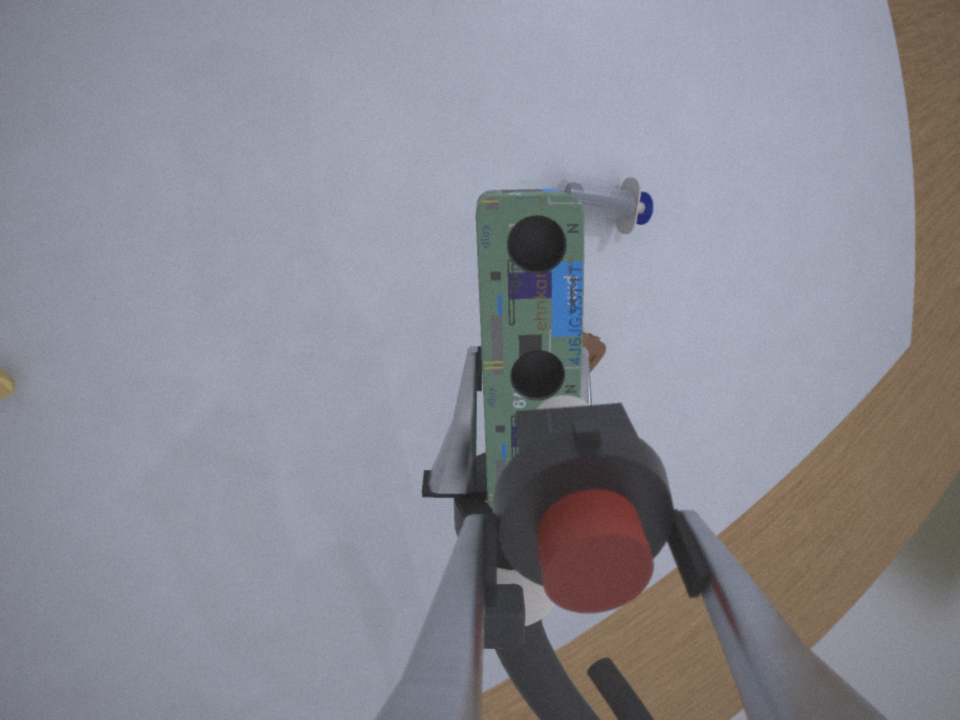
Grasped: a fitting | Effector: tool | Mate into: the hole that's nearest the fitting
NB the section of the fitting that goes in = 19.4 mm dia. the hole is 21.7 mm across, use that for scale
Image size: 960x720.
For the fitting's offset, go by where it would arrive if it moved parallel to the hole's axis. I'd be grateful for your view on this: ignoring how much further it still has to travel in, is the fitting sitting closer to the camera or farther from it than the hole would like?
closer

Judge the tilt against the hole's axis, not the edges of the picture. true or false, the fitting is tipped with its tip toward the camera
false

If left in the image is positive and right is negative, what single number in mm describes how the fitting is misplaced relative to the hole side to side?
-4 mm

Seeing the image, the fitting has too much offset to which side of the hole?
The right

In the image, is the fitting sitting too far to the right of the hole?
Yes
